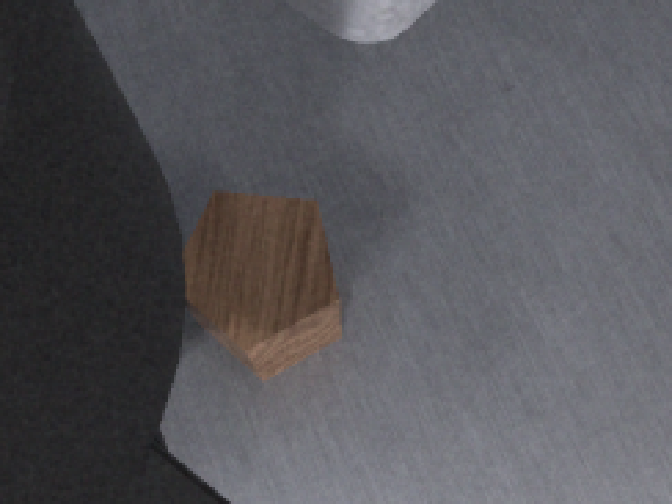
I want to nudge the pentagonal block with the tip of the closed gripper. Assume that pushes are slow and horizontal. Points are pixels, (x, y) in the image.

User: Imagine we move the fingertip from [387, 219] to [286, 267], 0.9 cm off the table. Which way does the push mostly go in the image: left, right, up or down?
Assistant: left

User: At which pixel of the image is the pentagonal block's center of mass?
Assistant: [265, 287]

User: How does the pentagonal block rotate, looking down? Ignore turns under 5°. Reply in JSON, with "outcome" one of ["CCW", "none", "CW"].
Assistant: {"outcome": "CCW"}
